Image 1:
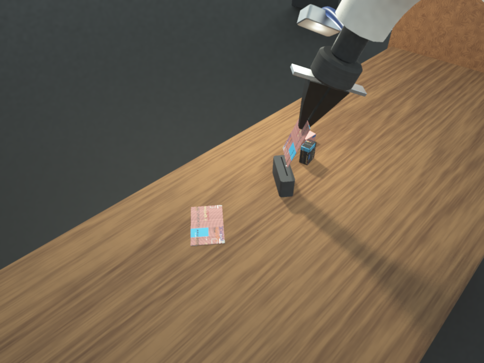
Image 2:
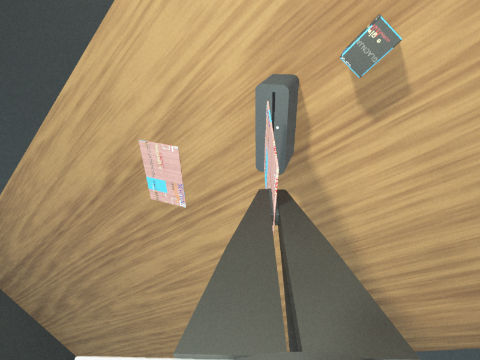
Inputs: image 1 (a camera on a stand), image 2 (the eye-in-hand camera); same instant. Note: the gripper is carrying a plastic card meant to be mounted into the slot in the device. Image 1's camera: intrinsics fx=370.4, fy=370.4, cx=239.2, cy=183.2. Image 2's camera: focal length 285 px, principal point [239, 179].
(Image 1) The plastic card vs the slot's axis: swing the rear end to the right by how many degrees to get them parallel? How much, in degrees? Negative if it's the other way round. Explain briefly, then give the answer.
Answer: Tip at [285, 157]
50 mm back along its center line: [297, 136]
If it were straight, that would be at [287, 134]
The difference has a component of 10.2 px to the right
At about 0.6 px/mm, that's 10.2 / 0.6 = 17.0 mm
Its rear end leans asin(17.0 / 50) = 20° that way, so its tip points to the left
Final answer: -20
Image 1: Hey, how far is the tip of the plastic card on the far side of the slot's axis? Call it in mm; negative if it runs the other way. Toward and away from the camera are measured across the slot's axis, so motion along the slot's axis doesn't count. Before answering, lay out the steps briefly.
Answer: Image 1: tip at [285, 157], slot at [284, 166]
Image 2: tip at [265, 136], slot at [272, 127]
Let g be the gap along the axis, d the offset away from image 1's camera, and s the offset to the right in image 1
s ≈ 0.1 mm
In image 1 it looks 15.2 mm out along the axis: 0.78 g + 0.62 d = 15.2
In image 2 it looks 8.2 mm out along the axis: 0.43 g - 0.85 d - 0.29 s = 8.2
Solving: g = 19.4 mm, d = 0.1 mm
Final answer: 0.1
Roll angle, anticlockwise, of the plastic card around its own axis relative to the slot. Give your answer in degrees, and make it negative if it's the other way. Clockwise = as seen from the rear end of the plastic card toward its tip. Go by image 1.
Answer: -2
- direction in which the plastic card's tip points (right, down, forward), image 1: [-0.33, 0.68, 0.65]
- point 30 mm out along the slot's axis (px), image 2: [261, 141]
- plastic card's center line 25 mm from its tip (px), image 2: [267, 153]
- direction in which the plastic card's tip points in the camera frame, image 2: [0.03, -0.58, 0.81]
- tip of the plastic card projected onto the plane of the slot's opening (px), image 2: [273, 126]
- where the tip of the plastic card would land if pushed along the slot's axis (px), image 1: [284, 166]
